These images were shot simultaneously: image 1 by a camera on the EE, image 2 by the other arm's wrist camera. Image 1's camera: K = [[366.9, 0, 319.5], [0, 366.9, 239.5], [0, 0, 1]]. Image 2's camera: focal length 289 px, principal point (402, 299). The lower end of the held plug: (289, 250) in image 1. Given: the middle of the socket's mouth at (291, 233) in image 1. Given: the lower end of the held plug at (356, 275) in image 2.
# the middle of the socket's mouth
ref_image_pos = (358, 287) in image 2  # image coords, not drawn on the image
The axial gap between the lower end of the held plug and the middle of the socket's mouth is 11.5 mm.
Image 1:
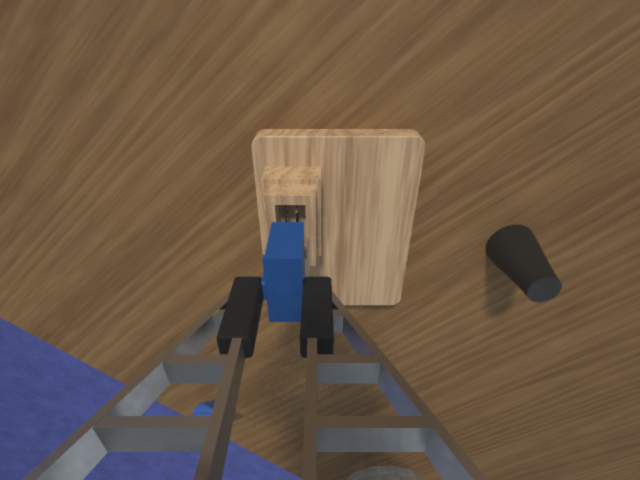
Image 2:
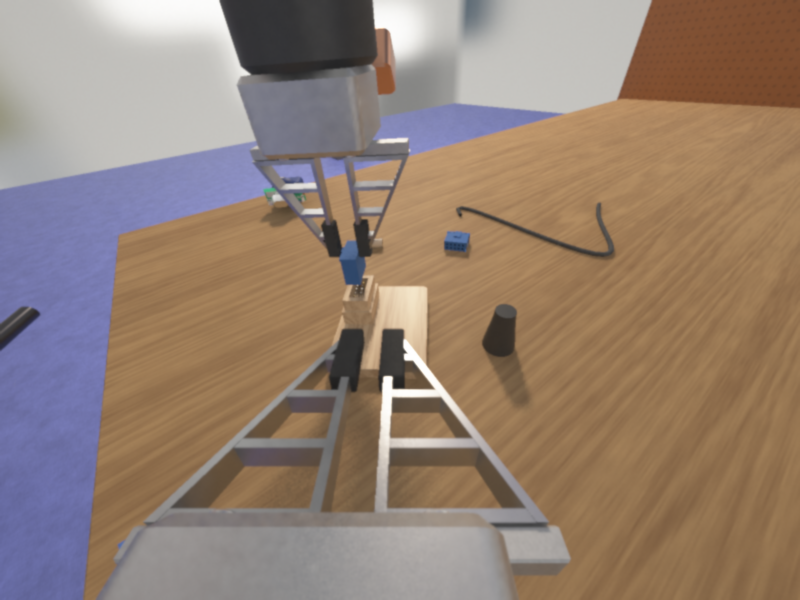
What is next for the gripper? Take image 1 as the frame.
It's lined up and straight, so push it straight in.
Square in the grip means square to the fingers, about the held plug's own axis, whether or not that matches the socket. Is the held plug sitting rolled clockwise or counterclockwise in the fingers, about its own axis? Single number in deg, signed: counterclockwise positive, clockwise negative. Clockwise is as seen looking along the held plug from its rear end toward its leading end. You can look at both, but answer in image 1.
0
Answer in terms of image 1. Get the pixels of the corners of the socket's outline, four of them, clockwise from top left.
(274, 205), (305, 205), (306, 258), (278, 258)
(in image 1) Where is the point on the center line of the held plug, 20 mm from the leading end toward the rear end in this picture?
(285, 287)
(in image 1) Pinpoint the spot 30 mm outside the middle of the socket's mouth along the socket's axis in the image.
(285, 284)
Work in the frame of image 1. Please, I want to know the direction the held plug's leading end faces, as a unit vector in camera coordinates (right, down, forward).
[0.00, -0.55, 0.83]
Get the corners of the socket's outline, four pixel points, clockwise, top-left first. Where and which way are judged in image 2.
(354, 278), (368, 277), (363, 297), (348, 297)
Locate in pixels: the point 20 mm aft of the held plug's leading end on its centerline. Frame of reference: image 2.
(351, 252)
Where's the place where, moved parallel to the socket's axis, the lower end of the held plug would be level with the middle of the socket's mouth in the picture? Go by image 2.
(358, 287)
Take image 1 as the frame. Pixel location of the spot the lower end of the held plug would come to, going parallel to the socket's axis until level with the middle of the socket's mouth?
(291, 233)
